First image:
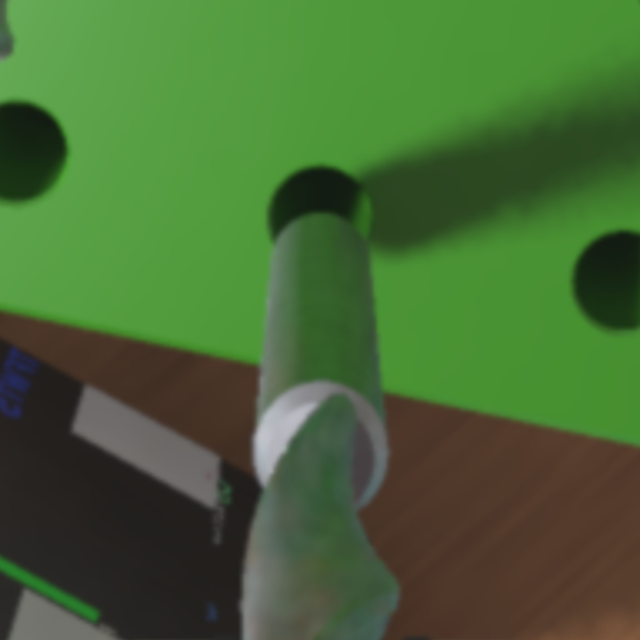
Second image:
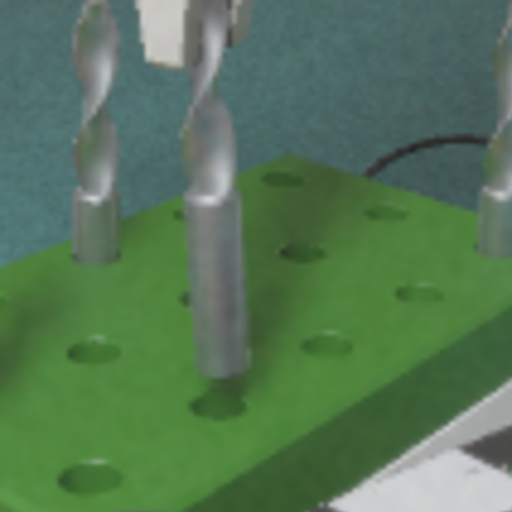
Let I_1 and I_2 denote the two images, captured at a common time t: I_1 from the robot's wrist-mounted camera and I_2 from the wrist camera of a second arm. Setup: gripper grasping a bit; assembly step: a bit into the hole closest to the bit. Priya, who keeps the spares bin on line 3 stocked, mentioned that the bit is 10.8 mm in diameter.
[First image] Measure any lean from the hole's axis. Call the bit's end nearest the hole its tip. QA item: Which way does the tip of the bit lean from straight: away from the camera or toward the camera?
The tip leans 6° away from the camera.
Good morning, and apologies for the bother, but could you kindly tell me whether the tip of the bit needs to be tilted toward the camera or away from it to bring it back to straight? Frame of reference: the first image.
Toward
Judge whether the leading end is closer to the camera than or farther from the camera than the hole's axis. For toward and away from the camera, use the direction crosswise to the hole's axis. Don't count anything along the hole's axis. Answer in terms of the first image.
Farther
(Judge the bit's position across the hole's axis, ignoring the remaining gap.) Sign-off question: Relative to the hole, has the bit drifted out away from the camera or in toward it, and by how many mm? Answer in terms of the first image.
Out away from the camera, 0.8 mm
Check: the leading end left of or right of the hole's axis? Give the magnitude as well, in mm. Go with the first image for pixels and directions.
0.0 mm
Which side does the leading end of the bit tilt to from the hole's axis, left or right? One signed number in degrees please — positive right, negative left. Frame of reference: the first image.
0
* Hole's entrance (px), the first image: x=321, y=217
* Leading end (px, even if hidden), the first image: x=320, y=261
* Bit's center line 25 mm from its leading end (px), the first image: x=321, y=374
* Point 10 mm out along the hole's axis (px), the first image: x=320, y=262
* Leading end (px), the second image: x=223, y=370
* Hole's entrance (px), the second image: x=219, y=404
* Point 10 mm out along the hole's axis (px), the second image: x=220, y=361
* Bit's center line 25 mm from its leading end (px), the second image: x=215, y=255
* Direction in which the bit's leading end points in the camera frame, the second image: [0.02, 0.95, 0.30]
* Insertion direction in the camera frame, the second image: [-0.08, 0.94, 0.33]
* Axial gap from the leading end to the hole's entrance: 8.1 mm
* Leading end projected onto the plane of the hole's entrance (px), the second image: x=222, y=405
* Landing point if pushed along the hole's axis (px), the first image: x=320, y=225
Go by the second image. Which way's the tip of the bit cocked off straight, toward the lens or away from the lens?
Toward
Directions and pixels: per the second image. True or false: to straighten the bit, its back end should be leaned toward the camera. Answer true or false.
true
